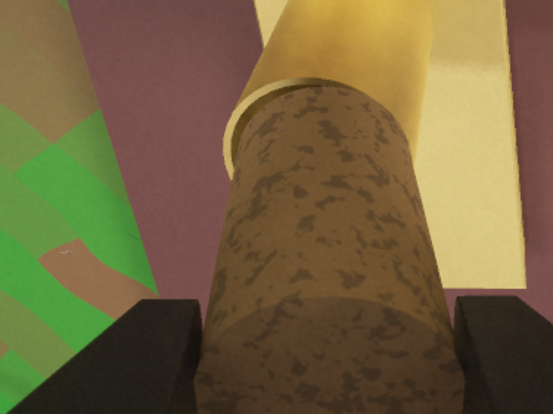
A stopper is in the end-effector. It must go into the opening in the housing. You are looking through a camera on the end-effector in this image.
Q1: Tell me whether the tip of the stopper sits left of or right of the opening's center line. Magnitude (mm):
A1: right, 0.9 mm
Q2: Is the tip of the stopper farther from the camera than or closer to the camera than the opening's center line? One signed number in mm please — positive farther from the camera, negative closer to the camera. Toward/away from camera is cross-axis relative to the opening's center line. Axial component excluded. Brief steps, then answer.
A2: Tip at (323, 159), opening at (316, 161)
Gap along the axis ≈ 5.3 mm
Pushed straight in, it lands at (328, 140)
Its miss has a component of 23.9 px closer to the camera
Scale that way ≈ 5.12 px/mm
Offset = 23.9 / 5.12 = 4.7 mm
=> -4.7
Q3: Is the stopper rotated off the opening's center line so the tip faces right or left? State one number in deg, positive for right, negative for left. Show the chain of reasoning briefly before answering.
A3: Tip at (323, 159)
30 mm back along its center line: (326, 304)
If it were straight, that would be at (281, 297)
The difference has a component of 44.9 px right
At about 8.14 px/mm, that's 44.9 / 8.14 = 5.5 mm
Its tail end leans asin(5.5 / 30) = 11° that way, so its tip points left
=> -11
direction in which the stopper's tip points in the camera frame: [0.03, -0.48, 0.88]
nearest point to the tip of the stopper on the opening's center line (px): (310, 180)
